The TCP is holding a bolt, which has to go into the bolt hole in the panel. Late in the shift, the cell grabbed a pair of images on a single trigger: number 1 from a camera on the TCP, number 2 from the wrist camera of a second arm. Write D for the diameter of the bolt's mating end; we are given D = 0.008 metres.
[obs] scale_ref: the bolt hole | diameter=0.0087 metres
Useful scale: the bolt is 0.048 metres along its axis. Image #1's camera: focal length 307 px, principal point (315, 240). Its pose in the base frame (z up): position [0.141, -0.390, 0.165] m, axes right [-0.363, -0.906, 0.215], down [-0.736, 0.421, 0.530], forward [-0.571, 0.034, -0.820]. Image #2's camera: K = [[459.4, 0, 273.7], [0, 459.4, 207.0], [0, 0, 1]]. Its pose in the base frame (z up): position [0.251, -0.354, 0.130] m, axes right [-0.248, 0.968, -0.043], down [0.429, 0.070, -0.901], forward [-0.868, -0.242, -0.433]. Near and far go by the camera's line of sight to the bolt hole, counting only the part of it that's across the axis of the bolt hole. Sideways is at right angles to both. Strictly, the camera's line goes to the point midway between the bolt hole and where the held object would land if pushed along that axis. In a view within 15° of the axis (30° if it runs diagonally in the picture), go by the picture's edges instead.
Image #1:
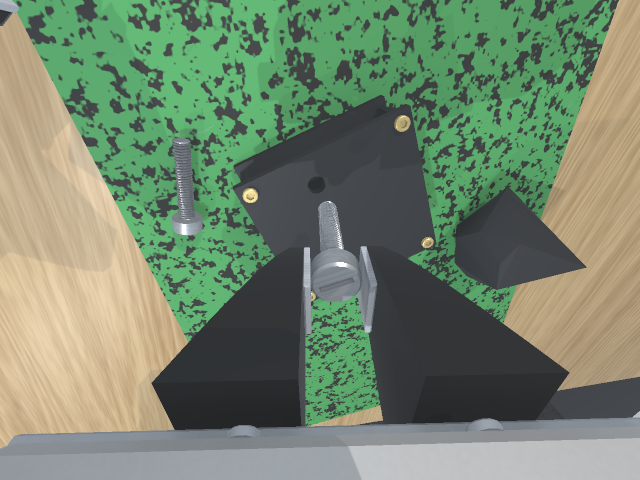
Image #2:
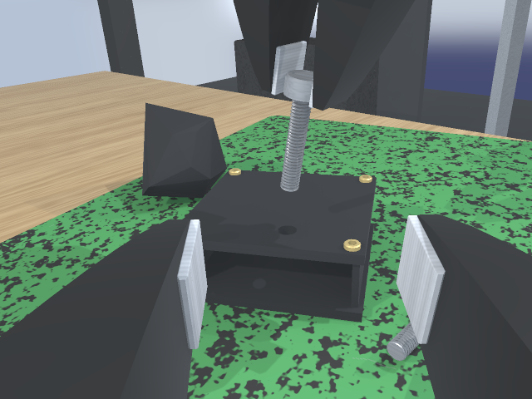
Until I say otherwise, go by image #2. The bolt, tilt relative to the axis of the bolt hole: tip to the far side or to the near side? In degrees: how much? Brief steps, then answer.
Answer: Tip at (289, 187)
30 mm back along its center line: (299, 121)
If it were straight, that would be at (287, 118)
The difference has a component of 2.3 px to the near side
At about 0.66 px/mm, that's 2.3 / 0.66 = 3.5 mm
Its tail end leans asin(3.5 / 30) = 7° that way, so its tip points to the far side
So: 7° to the far side
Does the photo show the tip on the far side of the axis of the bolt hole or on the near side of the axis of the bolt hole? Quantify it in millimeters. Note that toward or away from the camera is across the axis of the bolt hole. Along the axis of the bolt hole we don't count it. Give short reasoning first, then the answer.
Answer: Image #2: tip at (289, 187), bolt hole at (287, 230)
Image #1: tip at (327, 209), bolt hole at (316, 185)
Let g be the gap along the axis, d the offset away from image #2's camera, and s the offset to the right in image #2
s ≈ 1.5 mm
In image #2 it looks 18.3 mm out along the axis: 0.88 g + 0.48 d = 18.3
In image #1 it looks 10.9 mm out along the axis: 0.44 g + 0.89 d + 0.12 s = 10.9
Solving: g = 19.5 mm, d = 2.4 mm
So: 2.4 mm to the far side
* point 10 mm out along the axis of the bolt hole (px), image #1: (321, 193)
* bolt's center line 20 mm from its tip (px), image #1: (330, 233)
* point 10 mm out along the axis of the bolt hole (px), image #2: (286, 209)
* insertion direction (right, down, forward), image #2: [0.04, 0.90, 0.43]
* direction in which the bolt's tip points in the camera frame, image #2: [-0.11, 0.84, 0.54]
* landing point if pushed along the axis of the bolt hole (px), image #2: (290, 227)
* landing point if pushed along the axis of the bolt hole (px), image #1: (317, 190)
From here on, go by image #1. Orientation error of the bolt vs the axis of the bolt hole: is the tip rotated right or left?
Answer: right
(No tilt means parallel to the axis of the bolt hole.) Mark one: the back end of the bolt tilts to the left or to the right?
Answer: left
